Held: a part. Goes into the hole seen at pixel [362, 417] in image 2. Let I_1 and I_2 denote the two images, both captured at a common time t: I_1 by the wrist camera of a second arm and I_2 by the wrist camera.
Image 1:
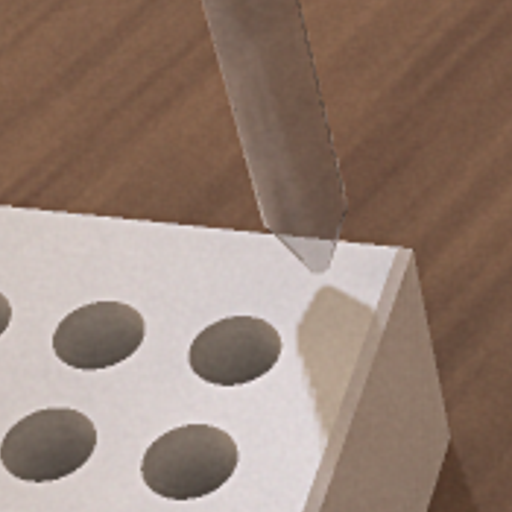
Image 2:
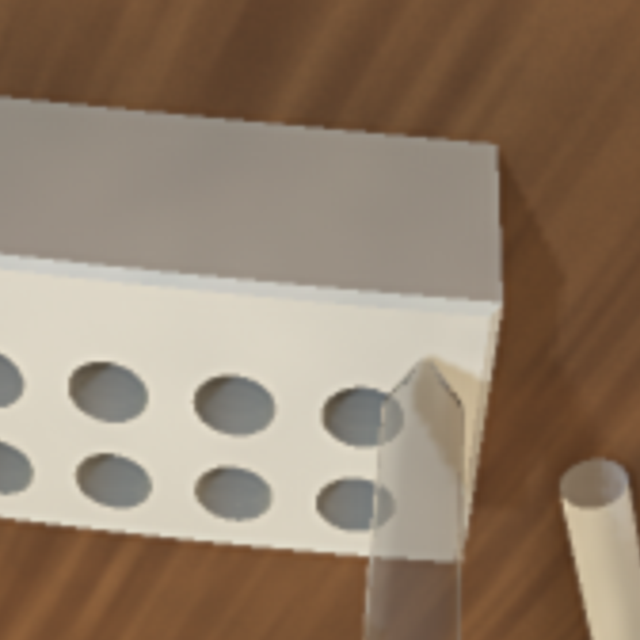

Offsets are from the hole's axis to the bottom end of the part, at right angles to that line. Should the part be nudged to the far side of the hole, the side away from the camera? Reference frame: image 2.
Yes
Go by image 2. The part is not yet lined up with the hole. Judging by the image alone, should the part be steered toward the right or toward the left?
Toward the left
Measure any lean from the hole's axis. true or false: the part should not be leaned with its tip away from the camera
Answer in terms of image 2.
true
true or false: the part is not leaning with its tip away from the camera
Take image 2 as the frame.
false
